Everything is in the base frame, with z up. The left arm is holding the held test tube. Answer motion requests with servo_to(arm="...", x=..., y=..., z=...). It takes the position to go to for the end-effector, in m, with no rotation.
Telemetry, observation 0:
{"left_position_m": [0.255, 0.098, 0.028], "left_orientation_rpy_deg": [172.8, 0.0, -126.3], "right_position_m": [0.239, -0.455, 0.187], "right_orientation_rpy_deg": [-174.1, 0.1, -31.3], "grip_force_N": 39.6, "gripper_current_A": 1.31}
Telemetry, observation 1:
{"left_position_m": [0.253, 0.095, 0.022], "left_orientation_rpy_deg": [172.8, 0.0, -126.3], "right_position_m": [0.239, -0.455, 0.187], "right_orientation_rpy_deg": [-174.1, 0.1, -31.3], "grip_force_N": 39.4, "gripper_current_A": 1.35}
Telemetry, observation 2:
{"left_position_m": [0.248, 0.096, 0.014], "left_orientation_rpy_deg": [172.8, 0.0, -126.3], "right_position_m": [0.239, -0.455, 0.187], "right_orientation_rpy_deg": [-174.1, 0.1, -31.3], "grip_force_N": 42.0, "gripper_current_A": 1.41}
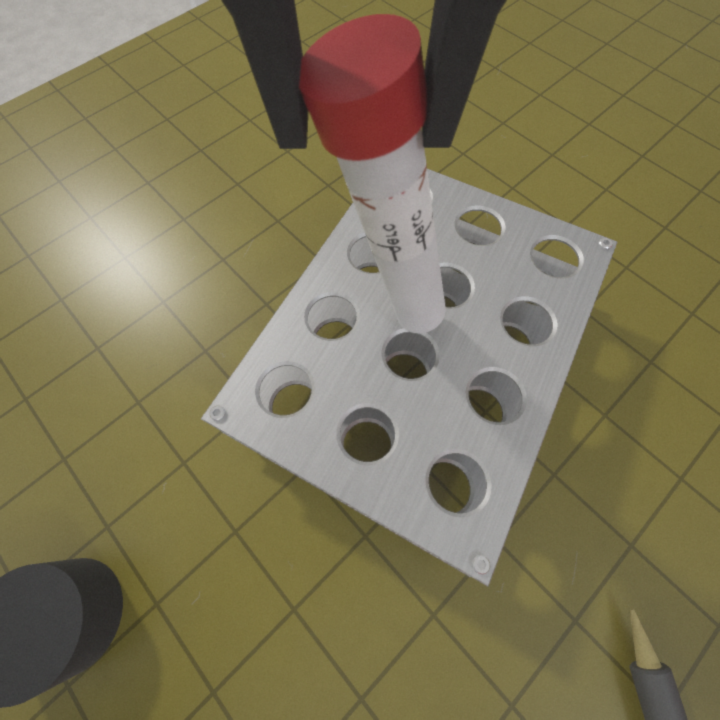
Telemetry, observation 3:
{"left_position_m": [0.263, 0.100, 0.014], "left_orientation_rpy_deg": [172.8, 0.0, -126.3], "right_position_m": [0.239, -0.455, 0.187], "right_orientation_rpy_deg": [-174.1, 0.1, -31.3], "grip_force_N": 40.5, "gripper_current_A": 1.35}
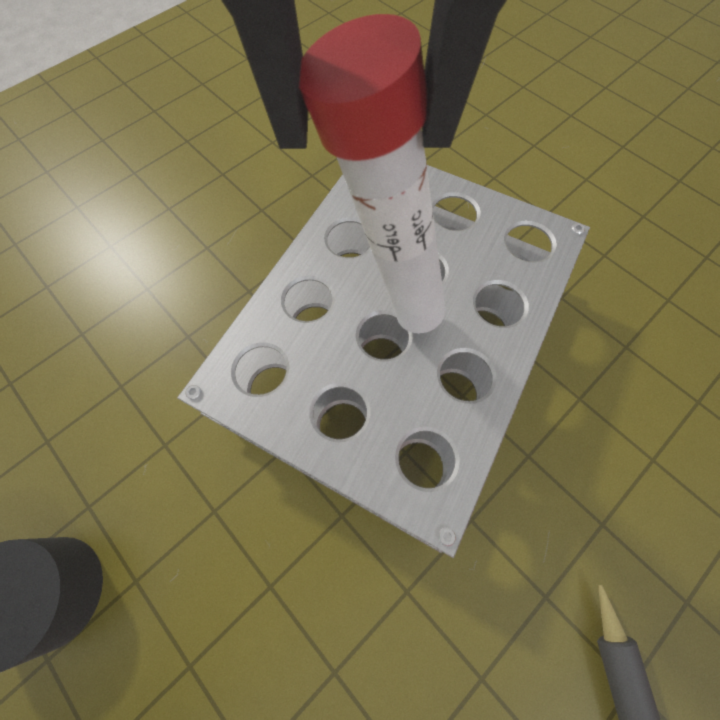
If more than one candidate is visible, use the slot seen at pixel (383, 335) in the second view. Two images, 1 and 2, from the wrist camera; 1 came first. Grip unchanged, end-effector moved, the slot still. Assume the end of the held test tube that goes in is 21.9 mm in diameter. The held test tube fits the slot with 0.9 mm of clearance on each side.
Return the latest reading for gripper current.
1.35 A

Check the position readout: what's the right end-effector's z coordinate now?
0.187
